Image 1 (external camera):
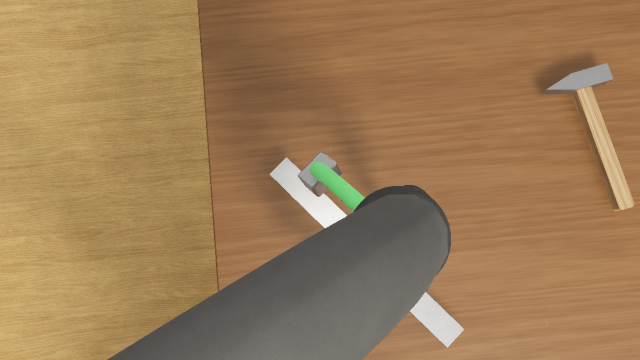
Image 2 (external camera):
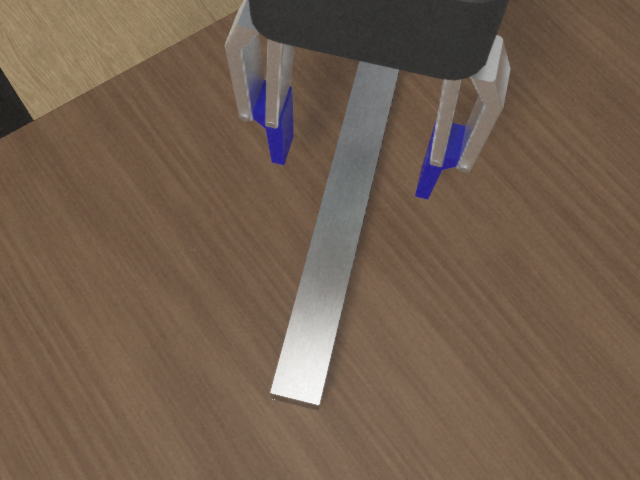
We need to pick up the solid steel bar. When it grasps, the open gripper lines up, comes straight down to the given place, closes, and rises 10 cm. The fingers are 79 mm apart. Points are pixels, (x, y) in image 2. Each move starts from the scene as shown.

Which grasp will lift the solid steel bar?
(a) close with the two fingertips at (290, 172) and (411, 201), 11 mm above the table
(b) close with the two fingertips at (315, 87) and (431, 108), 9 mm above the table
(a)
